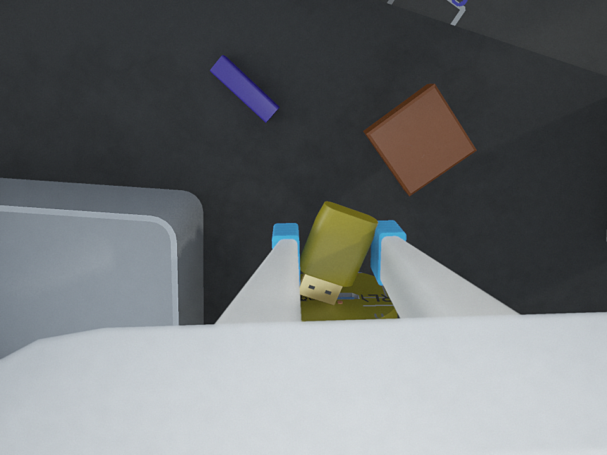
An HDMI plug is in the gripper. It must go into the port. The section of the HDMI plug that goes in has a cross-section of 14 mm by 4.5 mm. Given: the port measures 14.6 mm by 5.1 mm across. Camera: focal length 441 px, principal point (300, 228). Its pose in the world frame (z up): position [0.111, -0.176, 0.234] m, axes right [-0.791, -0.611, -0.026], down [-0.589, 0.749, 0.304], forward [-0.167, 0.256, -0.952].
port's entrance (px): (339, 296)
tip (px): (315, 296)
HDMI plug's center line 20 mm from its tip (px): (335, 248)
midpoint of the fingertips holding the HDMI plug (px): (334, 246)
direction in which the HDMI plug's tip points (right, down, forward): [-0.34, 0.88, 0.33]
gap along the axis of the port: 3 mm
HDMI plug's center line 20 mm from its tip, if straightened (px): (314, 244)
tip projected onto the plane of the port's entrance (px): (315, 303)
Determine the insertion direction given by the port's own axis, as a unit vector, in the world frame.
[-0.63, 0.78, 0.00]
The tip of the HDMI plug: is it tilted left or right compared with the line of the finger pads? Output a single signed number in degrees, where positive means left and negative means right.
+21
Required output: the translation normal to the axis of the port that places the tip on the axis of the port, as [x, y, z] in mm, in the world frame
[-6.9, -5.6, -5.8]
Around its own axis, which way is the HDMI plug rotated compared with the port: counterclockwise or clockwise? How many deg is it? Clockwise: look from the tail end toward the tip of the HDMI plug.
3 degrees counterclockwise
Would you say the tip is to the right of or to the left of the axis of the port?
left
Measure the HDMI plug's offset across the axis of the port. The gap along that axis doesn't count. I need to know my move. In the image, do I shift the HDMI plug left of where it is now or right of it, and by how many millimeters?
Right of it, 9 mm
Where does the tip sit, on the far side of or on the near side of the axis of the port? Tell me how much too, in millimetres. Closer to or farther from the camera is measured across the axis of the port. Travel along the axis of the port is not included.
6 mm to the near side
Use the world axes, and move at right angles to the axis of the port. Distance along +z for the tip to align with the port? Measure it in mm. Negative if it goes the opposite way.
-6
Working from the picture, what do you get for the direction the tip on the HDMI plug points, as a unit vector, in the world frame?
[-0.30, 0.95, -0.04]
